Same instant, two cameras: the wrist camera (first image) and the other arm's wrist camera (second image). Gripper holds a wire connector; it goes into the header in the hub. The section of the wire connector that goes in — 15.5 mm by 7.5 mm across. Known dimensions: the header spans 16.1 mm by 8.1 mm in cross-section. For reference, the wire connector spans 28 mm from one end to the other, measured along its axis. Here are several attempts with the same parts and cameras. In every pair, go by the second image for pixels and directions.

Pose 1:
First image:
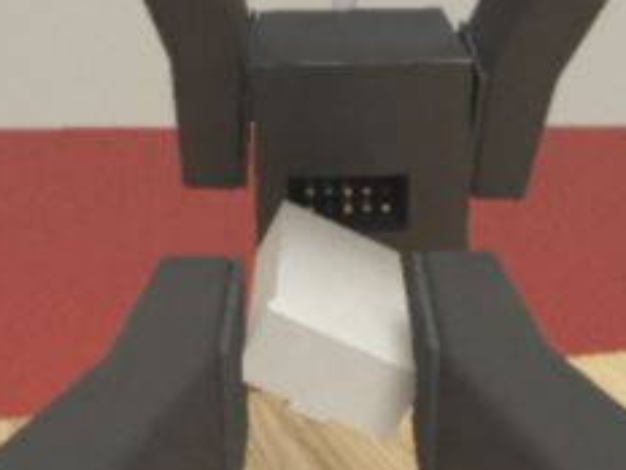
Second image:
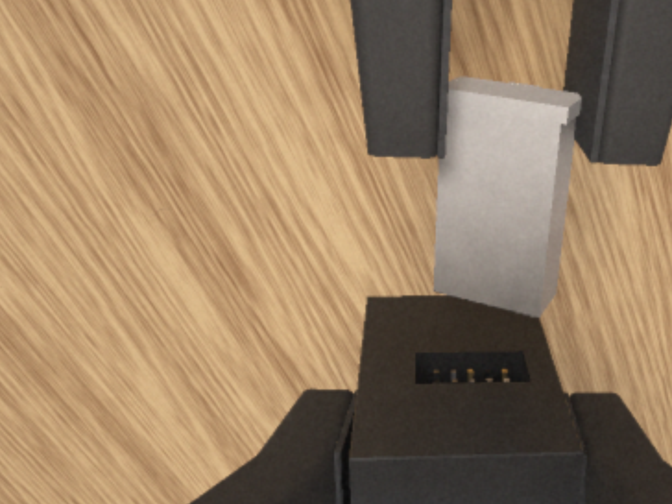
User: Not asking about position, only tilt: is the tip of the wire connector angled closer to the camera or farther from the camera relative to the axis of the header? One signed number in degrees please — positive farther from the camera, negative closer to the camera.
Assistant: 1
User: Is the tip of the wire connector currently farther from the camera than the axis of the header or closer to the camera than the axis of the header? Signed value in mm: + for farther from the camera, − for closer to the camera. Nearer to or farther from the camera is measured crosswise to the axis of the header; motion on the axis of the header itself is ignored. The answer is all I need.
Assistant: 2
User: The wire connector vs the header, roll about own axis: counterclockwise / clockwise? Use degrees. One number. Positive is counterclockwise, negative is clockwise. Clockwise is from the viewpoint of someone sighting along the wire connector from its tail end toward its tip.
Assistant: -27
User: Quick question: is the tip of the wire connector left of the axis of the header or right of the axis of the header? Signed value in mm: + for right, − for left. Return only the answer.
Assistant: 3
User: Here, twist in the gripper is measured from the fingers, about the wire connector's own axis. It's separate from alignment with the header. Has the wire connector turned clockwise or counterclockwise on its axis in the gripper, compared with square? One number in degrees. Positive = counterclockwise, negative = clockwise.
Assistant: -27
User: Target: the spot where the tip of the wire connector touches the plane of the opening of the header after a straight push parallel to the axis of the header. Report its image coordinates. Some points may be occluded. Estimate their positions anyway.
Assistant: [491, 361]
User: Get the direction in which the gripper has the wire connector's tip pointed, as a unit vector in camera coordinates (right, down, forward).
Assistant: [-0.06, 0.90, 0.42]

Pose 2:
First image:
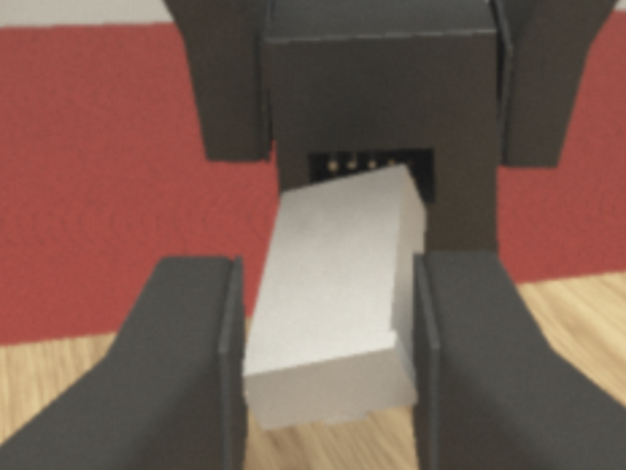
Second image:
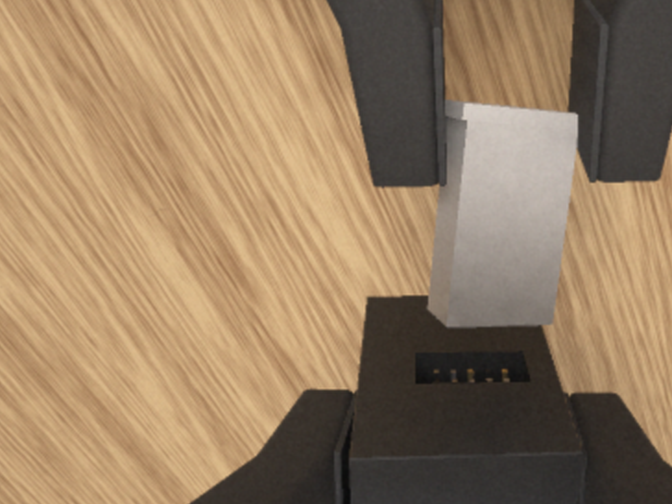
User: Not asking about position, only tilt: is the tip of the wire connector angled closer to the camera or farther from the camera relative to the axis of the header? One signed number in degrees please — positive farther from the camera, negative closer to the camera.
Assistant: -12
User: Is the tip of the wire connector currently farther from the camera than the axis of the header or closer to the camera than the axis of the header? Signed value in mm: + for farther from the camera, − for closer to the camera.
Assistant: -2
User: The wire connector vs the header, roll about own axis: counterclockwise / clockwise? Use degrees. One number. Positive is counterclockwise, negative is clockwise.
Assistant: 17
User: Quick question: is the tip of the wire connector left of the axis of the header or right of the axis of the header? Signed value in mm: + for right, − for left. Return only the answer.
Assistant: 2
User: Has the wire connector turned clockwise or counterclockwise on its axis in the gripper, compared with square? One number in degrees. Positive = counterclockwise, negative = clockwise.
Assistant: 21
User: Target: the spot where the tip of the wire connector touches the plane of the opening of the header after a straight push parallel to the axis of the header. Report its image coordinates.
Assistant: [487, 373]
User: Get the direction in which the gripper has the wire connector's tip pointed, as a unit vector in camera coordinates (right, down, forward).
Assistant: [-0.11, 0.97, 0.22]

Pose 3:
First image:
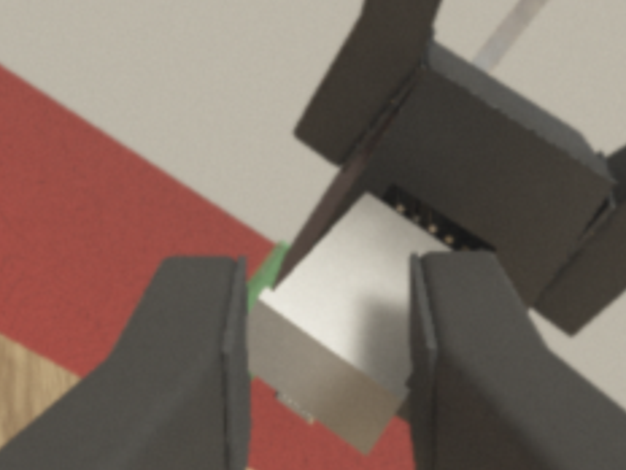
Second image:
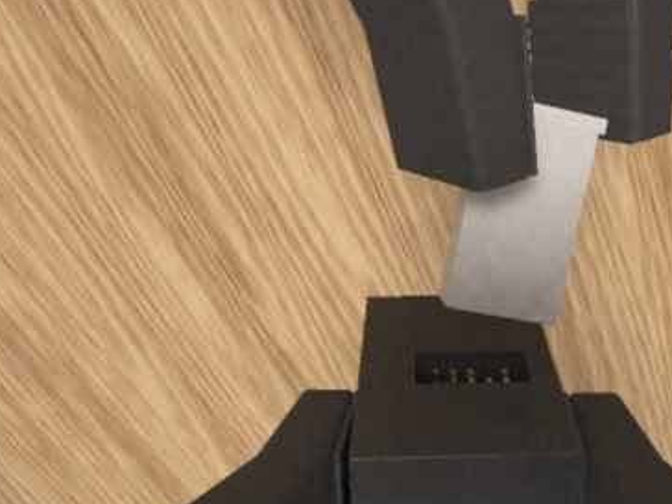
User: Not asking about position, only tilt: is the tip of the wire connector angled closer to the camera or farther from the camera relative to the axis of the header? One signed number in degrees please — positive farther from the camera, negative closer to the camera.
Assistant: -18
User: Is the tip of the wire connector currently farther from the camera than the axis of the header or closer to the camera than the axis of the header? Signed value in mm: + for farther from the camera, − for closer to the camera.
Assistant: 0
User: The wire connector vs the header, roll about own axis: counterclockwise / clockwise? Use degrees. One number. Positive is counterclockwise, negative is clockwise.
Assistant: 3
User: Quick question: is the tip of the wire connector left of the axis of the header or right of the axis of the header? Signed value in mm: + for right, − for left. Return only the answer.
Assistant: 3
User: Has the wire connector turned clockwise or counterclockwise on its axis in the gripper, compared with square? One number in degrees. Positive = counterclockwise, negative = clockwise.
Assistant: -28
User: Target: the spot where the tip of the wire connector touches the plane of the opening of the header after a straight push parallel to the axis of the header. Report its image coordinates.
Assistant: [492, 366]
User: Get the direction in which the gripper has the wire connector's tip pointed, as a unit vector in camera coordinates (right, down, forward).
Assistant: [-0.20, 0.97, 0.11]

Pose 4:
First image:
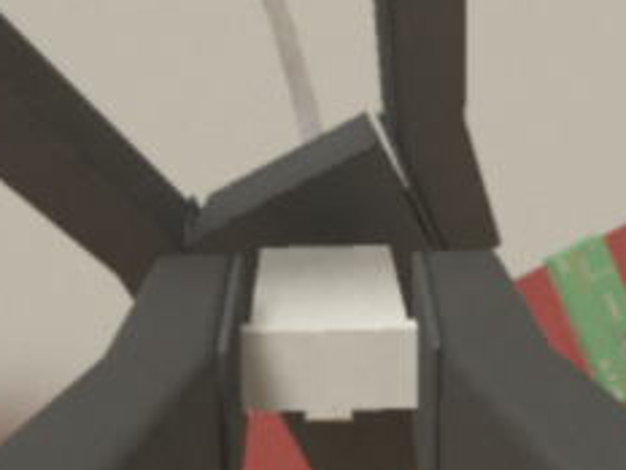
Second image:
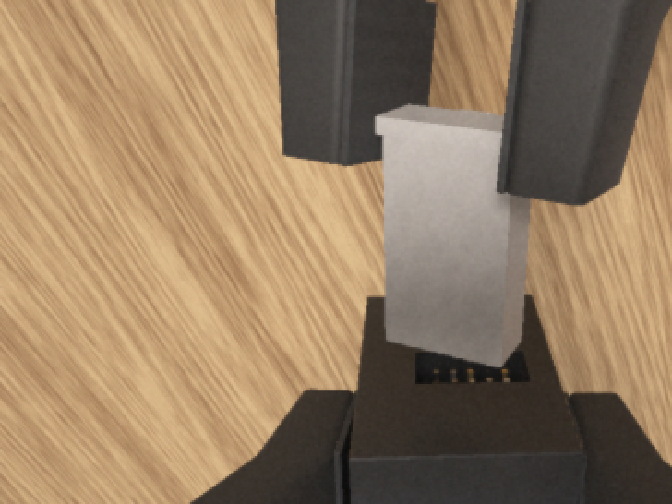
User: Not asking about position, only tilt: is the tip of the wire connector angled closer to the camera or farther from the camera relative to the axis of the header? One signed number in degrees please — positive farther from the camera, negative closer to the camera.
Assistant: -2
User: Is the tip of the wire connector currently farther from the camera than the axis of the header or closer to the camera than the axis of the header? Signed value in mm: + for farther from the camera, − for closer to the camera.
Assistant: -10
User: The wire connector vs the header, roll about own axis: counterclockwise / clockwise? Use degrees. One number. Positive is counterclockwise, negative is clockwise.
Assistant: -27
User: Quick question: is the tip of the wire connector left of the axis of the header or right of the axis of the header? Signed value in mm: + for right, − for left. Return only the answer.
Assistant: -2
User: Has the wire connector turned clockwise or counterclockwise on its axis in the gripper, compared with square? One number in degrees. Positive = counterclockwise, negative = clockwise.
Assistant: 0
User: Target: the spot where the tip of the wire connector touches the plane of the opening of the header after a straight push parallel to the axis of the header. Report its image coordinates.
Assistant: [452, 405]
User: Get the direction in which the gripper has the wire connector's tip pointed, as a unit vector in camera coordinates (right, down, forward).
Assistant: [-0.04, 0.92, 0.38]

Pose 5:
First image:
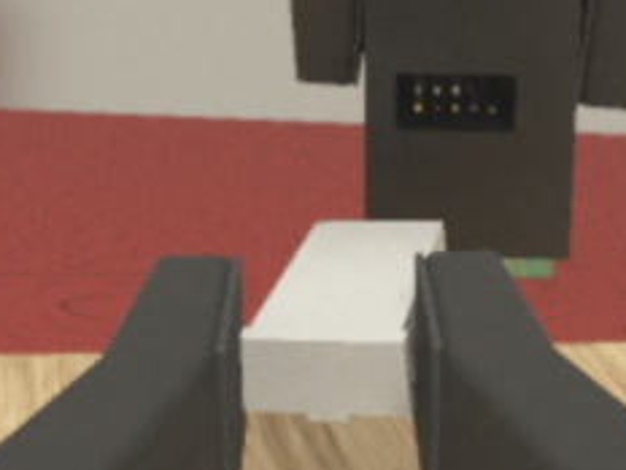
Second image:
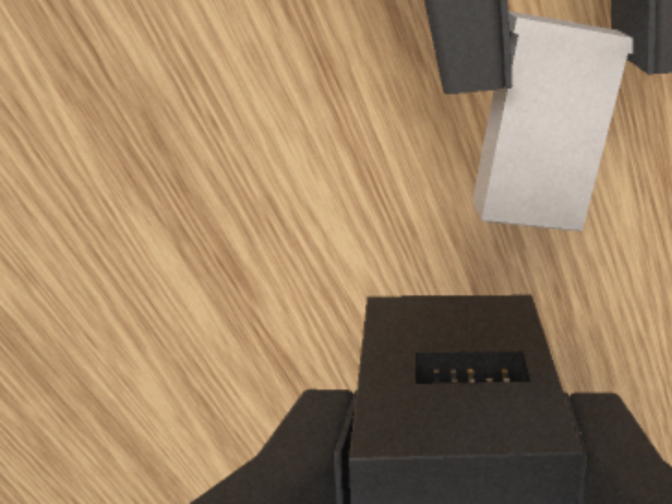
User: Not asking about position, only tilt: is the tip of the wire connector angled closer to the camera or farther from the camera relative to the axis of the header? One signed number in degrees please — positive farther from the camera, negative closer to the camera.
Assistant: -2
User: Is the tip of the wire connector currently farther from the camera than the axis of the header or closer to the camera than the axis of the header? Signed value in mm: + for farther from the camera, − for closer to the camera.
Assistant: 14
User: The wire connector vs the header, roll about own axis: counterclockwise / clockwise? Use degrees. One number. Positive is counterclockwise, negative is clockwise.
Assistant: 6
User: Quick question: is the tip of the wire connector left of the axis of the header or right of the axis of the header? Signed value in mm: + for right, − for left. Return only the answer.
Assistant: 7
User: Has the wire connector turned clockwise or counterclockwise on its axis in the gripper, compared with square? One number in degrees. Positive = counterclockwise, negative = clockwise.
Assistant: 6
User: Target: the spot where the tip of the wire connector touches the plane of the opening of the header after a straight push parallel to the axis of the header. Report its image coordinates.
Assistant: [519, 321]
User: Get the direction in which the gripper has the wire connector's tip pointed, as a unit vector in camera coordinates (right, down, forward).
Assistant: [-0.18, 0.91, 0.38]
